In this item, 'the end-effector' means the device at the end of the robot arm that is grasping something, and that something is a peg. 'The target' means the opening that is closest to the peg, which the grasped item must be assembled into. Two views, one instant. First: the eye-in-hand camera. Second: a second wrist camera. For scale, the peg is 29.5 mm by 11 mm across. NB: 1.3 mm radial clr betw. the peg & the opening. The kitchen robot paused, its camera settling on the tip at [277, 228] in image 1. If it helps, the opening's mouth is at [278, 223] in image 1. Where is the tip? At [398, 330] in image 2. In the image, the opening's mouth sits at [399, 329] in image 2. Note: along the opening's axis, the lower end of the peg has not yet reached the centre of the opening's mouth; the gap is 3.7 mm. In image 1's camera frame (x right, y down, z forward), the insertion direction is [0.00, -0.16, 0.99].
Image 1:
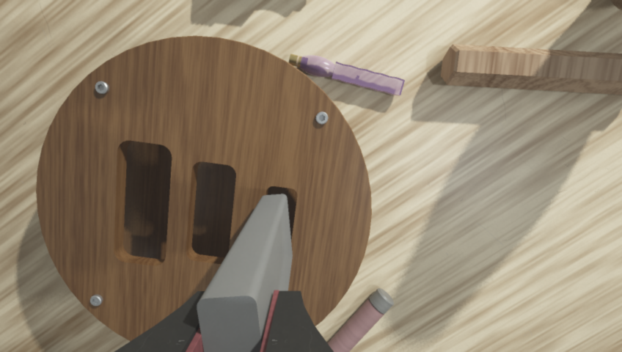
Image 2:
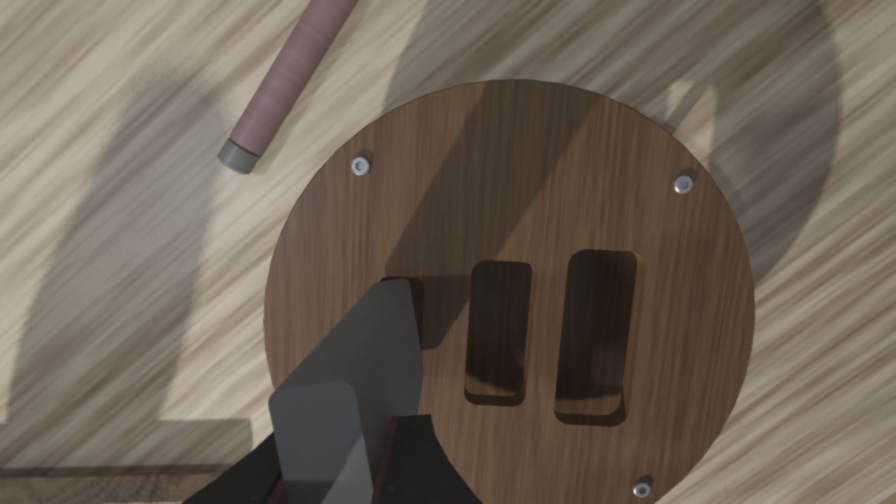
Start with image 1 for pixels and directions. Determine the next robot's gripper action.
Swing the peg's tail end 2 degrees nearer to the camera, pivoting on its tip. Turn it 12 degrees clockwise, as seen from its tail end. Shift the peg 1.1 mm nearer to the camera. Then push it straight in.
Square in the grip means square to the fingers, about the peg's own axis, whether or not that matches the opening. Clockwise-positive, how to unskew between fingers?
+4°
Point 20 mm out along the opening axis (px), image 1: [272, 239]
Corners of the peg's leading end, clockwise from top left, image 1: [260, 195], [286, 193], [292, 259], [267, 261]
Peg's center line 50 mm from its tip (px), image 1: [256, 296]
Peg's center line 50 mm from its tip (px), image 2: [365, 411]
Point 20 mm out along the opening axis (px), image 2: [390, 355]
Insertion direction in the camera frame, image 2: [0.00, -0.16, 0.99]
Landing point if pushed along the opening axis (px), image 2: [399, 326]
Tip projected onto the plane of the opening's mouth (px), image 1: [277, 225]
